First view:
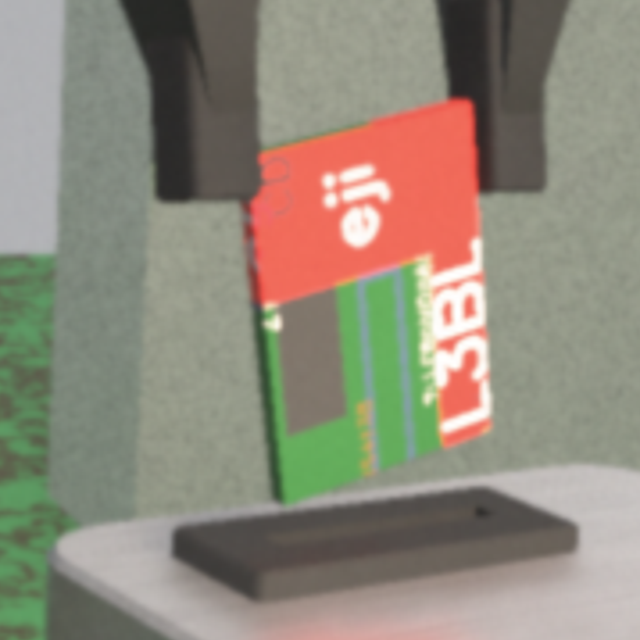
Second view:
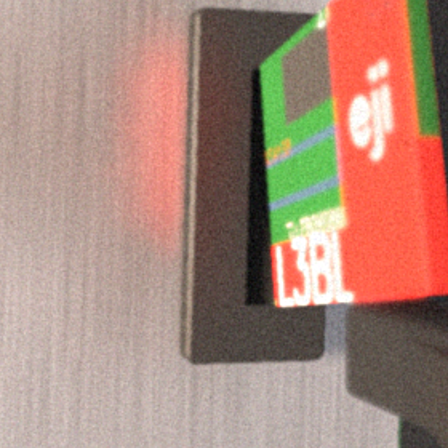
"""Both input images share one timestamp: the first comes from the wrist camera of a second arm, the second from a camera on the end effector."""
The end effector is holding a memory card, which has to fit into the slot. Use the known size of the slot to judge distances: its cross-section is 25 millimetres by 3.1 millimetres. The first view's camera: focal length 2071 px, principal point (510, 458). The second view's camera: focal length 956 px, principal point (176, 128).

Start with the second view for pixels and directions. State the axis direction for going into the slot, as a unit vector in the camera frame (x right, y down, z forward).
[-0.24, 0.00, 0.97]

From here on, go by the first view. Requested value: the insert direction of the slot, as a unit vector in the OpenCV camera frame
[-0.09, 0.96, 0.25]

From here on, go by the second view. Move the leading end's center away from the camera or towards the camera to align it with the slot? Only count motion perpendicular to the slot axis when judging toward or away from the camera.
Away

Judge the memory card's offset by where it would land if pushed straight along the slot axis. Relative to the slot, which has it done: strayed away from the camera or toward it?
toward

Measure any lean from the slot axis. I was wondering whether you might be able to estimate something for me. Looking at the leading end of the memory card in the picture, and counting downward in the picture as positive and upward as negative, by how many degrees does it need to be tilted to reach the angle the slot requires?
-11°

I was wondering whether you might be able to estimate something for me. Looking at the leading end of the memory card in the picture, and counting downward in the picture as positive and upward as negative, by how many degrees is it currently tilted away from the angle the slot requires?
+11°

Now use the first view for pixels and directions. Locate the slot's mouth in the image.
(383, 525)

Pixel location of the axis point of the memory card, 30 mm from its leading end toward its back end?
(358, 150)

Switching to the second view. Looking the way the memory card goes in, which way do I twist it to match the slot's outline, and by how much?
Clockwise, 2°

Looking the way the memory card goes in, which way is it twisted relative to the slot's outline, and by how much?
Counterclockwise, 2°

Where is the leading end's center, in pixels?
(277, 182)

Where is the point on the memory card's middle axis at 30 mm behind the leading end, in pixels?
(412, 119)

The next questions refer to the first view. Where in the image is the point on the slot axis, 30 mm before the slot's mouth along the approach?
(407, 207)

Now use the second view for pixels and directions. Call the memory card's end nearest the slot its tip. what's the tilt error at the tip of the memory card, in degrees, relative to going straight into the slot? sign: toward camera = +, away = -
-4°

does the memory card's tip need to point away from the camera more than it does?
no

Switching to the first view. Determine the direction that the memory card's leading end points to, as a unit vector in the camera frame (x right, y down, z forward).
[0.05, 0.92, 0.40]

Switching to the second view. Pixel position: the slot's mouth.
(262, 186)

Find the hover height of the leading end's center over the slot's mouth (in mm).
6.1 mm

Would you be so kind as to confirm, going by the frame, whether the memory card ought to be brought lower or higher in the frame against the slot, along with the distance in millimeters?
Lower, 0.7 mm

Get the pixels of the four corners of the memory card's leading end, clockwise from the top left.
(260, 66), (279, 66), (296, 304), (275, 305)

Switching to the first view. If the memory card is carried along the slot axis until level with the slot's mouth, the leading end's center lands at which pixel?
(379, 527)

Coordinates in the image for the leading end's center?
(384, 465)

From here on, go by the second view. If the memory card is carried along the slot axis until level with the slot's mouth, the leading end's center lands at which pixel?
(258, 179)

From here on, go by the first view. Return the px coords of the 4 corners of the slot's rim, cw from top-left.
(261, 536), (476, 506), (496, 514), (280, 545)
